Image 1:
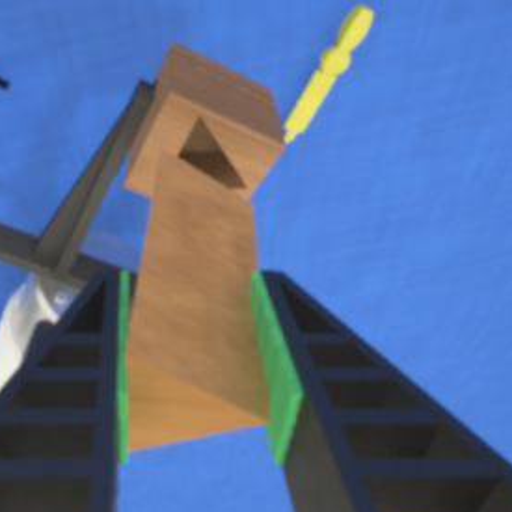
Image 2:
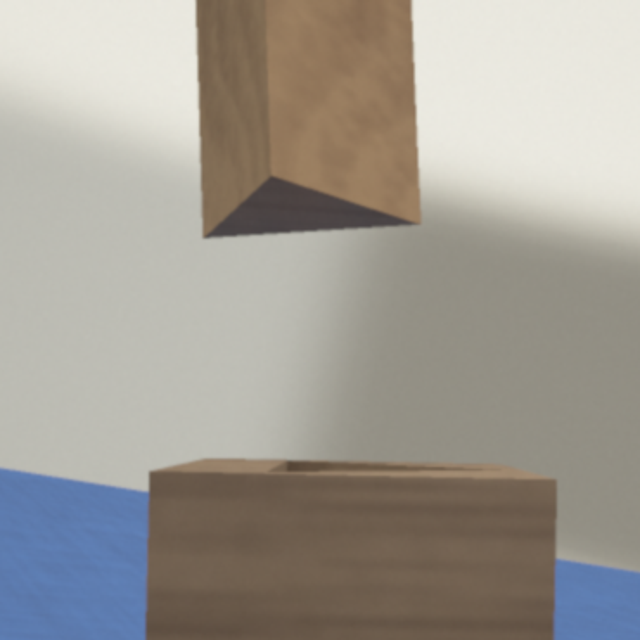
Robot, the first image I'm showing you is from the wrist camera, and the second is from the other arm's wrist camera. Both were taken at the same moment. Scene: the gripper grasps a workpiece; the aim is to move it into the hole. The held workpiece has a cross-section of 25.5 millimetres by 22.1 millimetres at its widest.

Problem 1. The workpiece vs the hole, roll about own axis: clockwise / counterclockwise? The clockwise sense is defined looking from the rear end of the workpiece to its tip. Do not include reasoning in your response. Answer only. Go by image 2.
Counterclockwise
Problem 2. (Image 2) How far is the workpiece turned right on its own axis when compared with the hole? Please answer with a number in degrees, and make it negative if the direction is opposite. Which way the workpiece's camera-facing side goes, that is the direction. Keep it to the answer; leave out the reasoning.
23
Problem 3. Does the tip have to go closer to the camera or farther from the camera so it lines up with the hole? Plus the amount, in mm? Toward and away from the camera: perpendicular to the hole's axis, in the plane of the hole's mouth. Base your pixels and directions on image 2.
Closer, 5.7 mm
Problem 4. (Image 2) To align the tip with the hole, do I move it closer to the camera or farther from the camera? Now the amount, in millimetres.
Closer, 5.7 mm
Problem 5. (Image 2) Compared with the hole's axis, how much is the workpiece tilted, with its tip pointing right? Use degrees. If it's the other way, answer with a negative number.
3
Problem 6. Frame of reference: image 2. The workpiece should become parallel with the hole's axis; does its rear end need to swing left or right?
Right
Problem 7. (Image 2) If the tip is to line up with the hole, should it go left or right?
Right
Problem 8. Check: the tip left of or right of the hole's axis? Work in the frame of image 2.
Left
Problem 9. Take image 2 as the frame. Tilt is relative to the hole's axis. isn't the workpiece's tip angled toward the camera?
yes
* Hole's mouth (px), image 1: (201, 167)
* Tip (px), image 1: (189, 199)
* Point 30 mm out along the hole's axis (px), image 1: (202, 235)
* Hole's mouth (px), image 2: (353, 467)
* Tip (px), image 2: (299, 215)
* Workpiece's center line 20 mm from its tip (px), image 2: (292, 32)
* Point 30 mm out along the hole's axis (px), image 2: (359, 171)
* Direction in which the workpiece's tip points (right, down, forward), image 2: [0.04, 1.00, -0.04]
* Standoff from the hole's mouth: 26.6 mm
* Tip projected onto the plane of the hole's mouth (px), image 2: (294, 463)
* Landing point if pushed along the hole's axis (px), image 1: (189, 142)
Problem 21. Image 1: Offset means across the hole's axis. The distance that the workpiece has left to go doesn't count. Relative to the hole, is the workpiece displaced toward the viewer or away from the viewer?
Toward the viewer
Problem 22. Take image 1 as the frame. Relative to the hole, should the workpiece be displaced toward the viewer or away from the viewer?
Away from the viewer
